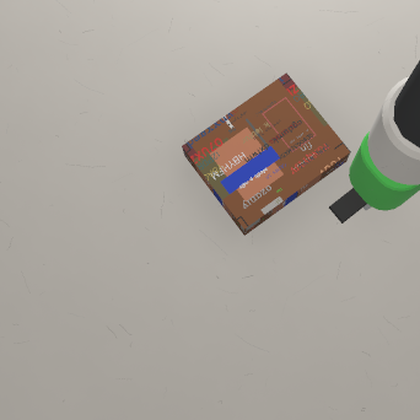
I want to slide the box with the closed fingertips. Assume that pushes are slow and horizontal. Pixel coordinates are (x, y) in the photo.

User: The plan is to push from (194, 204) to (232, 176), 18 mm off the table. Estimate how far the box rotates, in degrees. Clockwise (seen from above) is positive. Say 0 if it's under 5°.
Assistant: 0
